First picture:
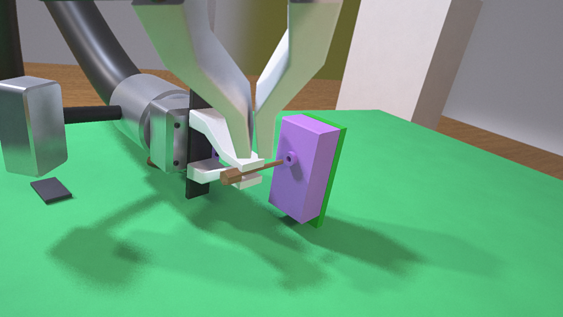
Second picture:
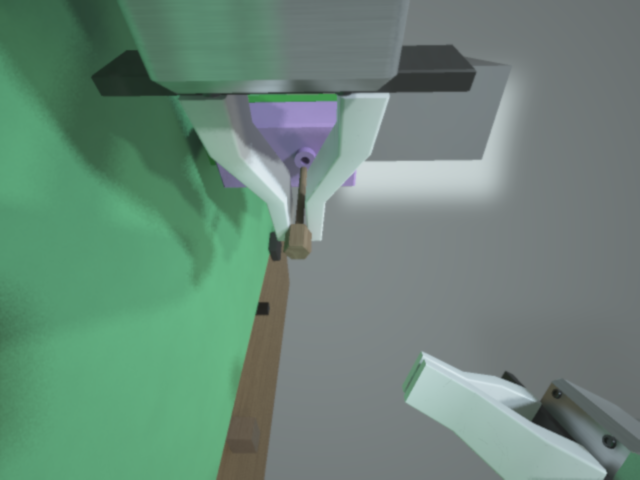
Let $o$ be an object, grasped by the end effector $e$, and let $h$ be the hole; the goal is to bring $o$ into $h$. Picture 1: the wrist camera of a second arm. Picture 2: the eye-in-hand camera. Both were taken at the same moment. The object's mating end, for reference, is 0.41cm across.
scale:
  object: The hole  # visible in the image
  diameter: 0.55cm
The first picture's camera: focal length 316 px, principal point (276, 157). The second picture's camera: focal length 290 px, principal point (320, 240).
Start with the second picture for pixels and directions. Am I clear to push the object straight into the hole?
Yes. It's lined up and straight, so guide it straight in.
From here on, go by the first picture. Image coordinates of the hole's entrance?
(288, 159)
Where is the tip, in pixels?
(281, 161)
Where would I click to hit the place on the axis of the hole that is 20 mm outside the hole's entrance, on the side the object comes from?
(272, 163)
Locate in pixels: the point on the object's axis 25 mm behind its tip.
(259, 167)
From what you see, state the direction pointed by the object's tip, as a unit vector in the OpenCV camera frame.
[0.69, -0.19, 0.70]
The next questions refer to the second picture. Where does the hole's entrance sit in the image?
(305, 160)
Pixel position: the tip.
(303, 169)
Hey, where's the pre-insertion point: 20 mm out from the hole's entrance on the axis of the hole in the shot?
(303, 182)
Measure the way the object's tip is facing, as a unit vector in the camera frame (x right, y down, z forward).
[0.01, -0.76, 0.65]
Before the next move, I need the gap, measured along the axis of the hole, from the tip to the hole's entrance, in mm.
8.3
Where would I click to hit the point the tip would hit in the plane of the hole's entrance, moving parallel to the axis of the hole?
(304, 160)
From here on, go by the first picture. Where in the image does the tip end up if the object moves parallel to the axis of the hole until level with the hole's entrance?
(288, 159)
